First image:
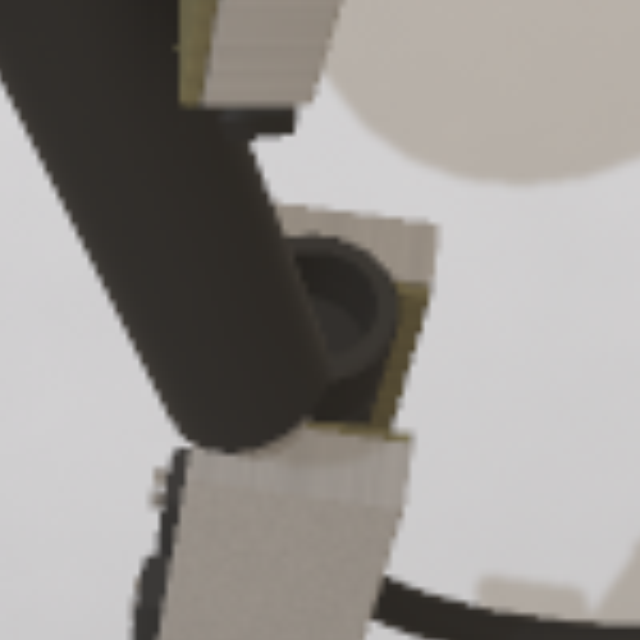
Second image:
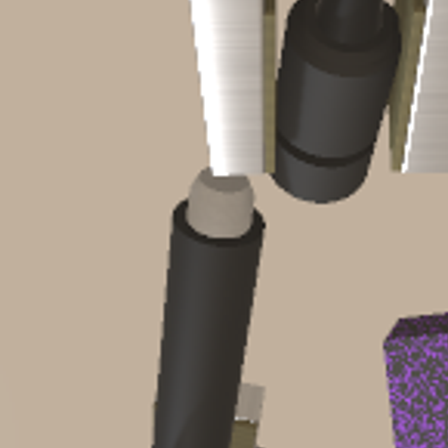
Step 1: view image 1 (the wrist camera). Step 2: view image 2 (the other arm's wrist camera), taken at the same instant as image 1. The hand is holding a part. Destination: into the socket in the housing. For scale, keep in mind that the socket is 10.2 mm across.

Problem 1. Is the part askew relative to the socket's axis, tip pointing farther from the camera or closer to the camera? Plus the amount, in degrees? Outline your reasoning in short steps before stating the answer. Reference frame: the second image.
Tip at x=224, y=178
30 mm back along its center line: x=202, y=356
If it were straight, that would be at x=209, y=307
The difference has a component of 56.3 px closer to the camera
At about 5.46 px/mm, that's 56.3 / 5.46 = 10.3 mm
Its tail end leans asin(10.3 / 30) = 20° that way, so its tip points farther from the camera
=> 20 degrees farther

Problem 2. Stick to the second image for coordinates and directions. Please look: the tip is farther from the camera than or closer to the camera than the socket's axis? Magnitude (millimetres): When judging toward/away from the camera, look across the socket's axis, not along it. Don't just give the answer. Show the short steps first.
The second image: tip at x=224, y=178, socket at x=316, y=162
The first image: tip at x=264, y=421, socket at x=314, y=304
Let g be the gap along the axis, d the offset away from the second image's camera, and s the offset to the right in the second image
s ≈ -12.0 mm
In the second image it looks 4.5 mm out along the axis: 0.66 g - 0.75 d - 0.04 s = 4.5
In the first image it looks -1.7 mm across the axis (right is positive): 0.98 d - 0.2 s = -1.7
Solving: g = 1.3 mm, d = -4.2 mm
=> 4.2 mm closer
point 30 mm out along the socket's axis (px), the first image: x=376, y=50
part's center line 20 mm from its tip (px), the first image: x=200, y=275
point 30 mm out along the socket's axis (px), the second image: x=288, y=293
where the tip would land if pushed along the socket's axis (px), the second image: x=224, y=171
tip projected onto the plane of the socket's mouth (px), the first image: x=262, y=430
